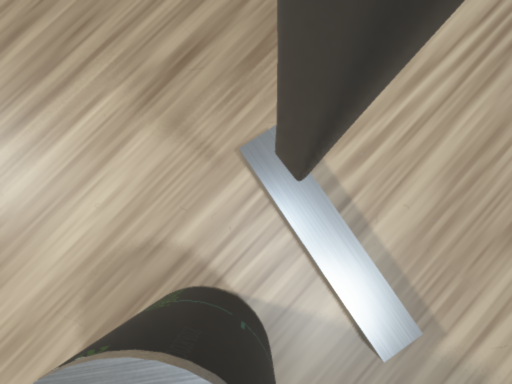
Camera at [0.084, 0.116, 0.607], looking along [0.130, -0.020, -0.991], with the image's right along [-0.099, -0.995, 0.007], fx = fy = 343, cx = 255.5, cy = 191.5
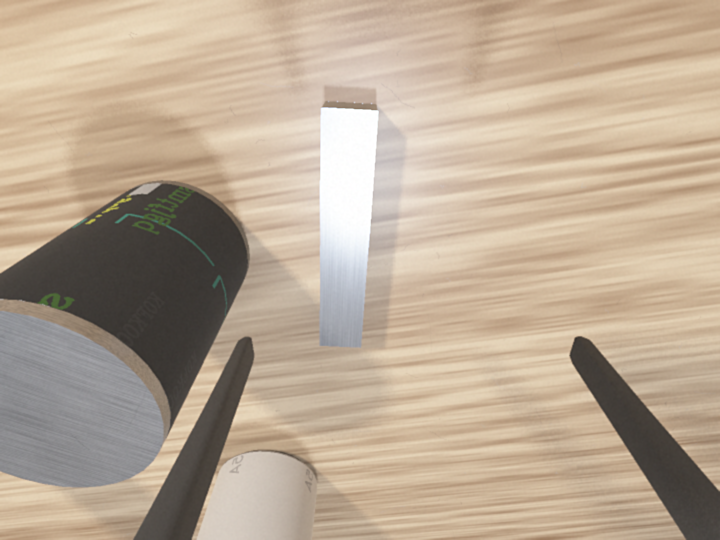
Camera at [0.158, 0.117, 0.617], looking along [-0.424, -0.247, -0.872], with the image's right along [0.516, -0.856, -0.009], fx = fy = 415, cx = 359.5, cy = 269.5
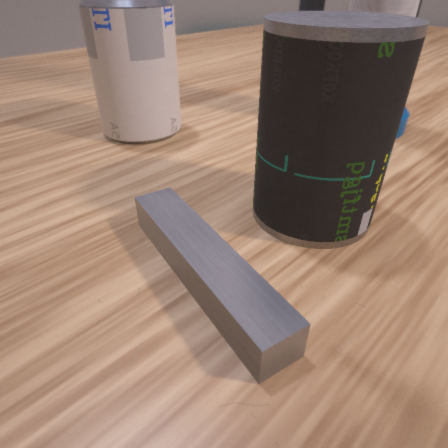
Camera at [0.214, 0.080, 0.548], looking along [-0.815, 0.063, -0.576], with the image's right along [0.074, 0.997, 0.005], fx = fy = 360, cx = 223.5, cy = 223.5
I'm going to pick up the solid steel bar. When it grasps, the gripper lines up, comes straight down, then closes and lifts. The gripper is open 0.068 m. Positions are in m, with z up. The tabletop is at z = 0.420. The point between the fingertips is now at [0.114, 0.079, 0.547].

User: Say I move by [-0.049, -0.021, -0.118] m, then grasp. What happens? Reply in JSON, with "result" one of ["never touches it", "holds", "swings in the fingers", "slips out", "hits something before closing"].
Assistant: {"result": "holds"}

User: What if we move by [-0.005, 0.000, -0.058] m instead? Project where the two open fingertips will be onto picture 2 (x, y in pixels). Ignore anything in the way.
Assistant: [286, 247] and [486, 246]

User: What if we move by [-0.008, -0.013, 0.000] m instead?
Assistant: [289, 391] and [586, 392]
